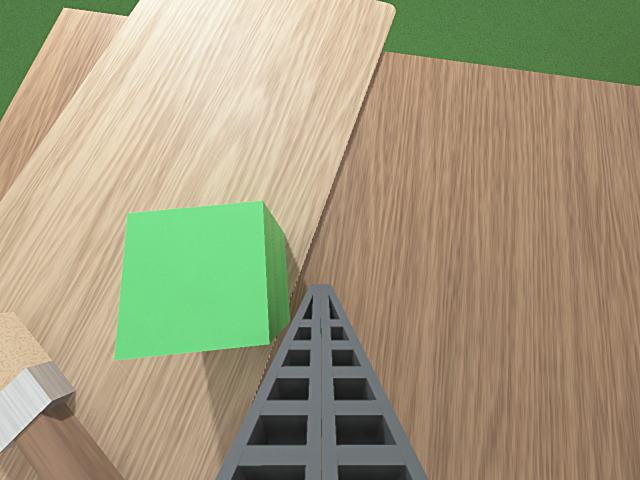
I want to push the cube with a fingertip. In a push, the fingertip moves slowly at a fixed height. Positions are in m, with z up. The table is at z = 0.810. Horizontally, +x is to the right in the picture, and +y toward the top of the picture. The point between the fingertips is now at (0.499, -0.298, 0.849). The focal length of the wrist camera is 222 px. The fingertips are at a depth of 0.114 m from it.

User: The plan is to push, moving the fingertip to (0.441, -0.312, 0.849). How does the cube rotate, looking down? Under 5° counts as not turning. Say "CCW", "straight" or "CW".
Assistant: CW

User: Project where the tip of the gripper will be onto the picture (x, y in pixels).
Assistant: (204, 321)

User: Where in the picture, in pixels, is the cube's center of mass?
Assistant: (224, 277)

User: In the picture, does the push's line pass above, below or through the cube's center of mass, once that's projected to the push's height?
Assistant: Below it
